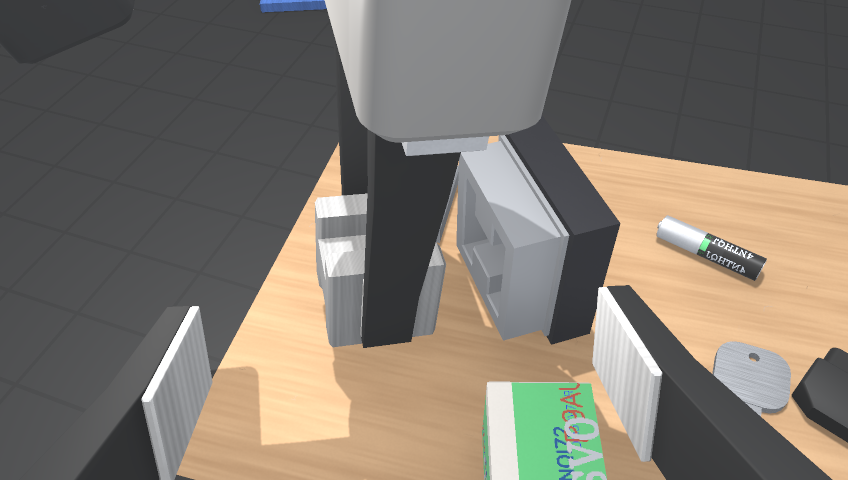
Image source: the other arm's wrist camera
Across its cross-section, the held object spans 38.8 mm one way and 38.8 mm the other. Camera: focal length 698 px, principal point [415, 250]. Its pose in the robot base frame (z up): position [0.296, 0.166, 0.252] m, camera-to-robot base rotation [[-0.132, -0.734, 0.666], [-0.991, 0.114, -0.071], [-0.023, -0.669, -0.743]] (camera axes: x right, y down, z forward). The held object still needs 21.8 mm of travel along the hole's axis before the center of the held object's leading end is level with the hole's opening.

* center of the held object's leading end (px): [428, 261]
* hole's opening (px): [481, 246]
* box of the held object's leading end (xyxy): [414, 200, 445, 323]
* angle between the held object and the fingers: 90°
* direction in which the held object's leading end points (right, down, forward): [0.97, -0.10, 0.21]
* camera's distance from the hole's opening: 26.9 cm
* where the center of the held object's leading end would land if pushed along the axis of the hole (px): [482, 247]
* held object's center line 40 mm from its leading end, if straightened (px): [324, 288]

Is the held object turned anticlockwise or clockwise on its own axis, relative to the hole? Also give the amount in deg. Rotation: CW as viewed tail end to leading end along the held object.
0°

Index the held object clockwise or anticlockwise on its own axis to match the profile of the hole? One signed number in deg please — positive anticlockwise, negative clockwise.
0

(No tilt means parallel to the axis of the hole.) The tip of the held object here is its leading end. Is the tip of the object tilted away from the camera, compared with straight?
Yes

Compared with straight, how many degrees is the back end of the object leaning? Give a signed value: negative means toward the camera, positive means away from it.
-2°

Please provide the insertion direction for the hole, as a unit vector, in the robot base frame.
[0.17, -0.98, 0.00]

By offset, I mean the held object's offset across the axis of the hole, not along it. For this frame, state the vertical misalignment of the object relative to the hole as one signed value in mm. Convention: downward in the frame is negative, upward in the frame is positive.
-0.7 mm

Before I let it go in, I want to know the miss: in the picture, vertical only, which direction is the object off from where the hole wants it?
Down

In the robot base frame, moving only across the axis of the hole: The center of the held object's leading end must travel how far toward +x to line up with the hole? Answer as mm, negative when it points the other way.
+1.5

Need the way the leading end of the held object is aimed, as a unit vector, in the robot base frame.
[0.09, -0.99, -0.11]

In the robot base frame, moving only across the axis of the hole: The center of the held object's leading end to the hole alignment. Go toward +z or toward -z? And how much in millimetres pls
-z, 0.8 mm
